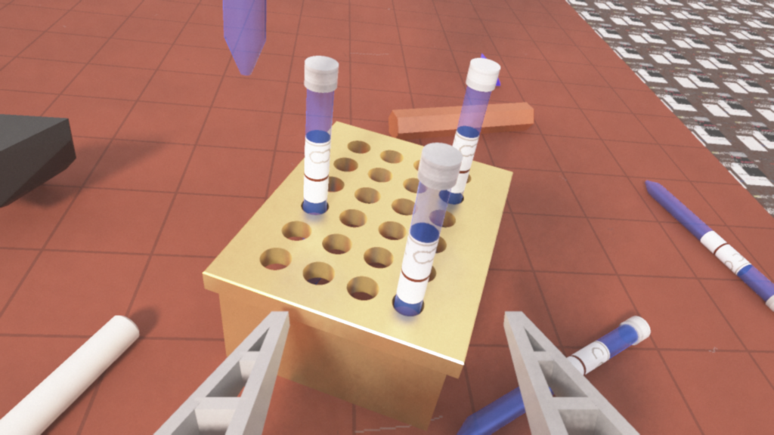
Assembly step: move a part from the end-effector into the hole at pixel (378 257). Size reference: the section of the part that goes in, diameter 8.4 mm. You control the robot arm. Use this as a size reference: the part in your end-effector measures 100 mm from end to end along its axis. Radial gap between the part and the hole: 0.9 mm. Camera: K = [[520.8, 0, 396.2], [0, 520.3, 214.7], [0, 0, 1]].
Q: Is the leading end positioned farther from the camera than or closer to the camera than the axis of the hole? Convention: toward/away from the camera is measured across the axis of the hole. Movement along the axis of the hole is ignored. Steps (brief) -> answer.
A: Leading end at [245, 73], hole at [378, 257]
Gap along the axis ≈ 70.8 mm
Pushed straight in, it lands at [257, 293]
Its miss has a component of 41.6 px closer to the camera
Scale that way ≈ 2.3 px/mm
Offset = 41.6 / 2.3 = 18.1 mm
So: Closer

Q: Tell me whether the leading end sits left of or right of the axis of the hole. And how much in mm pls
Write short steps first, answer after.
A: Leading end at [245, 73], hole at [378, 257]
Gap along the axis ≈ 70.8 mm
Pushed straight in, it lands at [257, 293]
Its miss has a component of 118.4 px left
Scale that way ≈ 3.17 px/mm
Offset = 118.4 / 3.17 = 37.4 mm
So: 37.4 mm left

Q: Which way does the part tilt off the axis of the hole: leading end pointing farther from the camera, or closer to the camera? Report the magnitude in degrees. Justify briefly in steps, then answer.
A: Leading end at [245, 73]
10 mm back along its center line: [245, 25]
If it were straight, that would be at [243, 27]
The difference has a component of 3.0 px farther from the camera
At about 1.99 px/mm, that's 3.0 / 1.99 = 1.5 mm
Its tail end leans asin(1.5 / 10) = 9° that way, so its leading end points closer to the camera
So: 9 degrees closer

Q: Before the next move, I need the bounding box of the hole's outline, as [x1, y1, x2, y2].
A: [363, 246, 393, 268]

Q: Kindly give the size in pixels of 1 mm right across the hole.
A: 3.0

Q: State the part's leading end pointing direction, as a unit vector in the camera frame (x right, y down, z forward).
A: [-0.13, 0.85, 0.51]
